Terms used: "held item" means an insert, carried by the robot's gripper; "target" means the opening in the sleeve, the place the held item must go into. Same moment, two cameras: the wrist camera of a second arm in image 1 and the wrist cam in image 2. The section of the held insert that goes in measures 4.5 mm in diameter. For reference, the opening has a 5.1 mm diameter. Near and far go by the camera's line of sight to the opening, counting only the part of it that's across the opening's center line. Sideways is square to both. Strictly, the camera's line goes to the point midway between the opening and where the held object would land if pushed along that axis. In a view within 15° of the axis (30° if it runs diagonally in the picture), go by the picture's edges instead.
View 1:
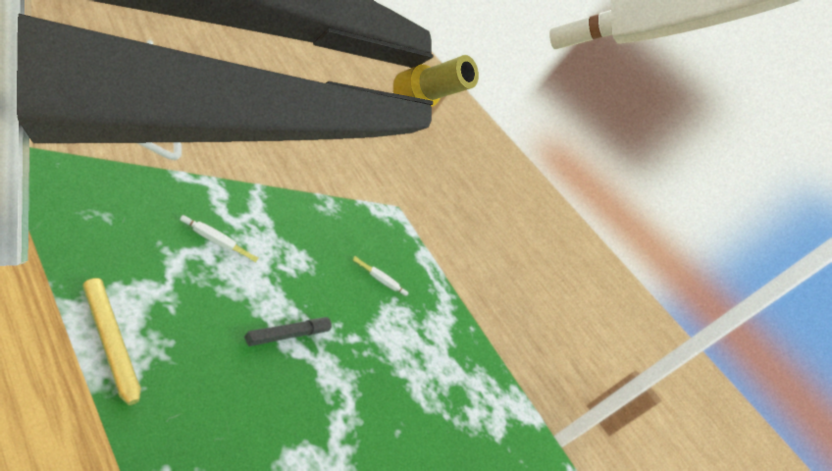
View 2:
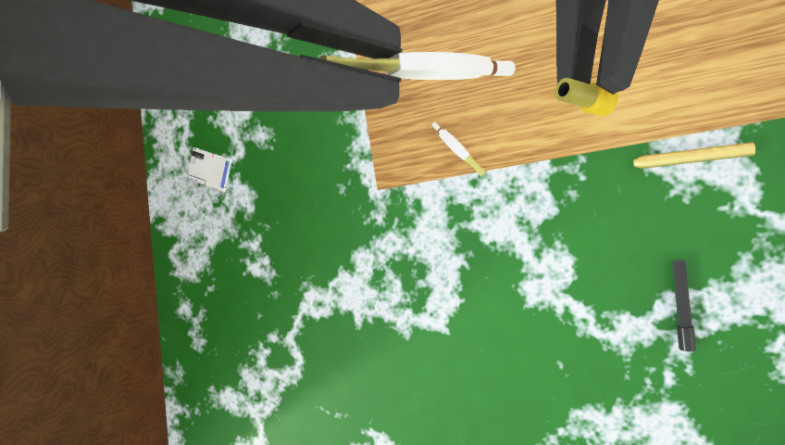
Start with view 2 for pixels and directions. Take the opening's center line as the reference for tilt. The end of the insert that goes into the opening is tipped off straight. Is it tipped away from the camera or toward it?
away
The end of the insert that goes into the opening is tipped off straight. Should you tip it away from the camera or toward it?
toward
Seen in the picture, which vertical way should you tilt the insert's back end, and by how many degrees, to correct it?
Up, 10°
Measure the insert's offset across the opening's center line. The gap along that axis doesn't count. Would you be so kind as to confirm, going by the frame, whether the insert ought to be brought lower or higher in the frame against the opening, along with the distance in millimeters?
Lower, 1.6 mm
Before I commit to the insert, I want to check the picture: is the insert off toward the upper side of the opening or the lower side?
It's off toward the upper side in the picture.
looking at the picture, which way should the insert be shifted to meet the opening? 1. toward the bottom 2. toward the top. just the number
1
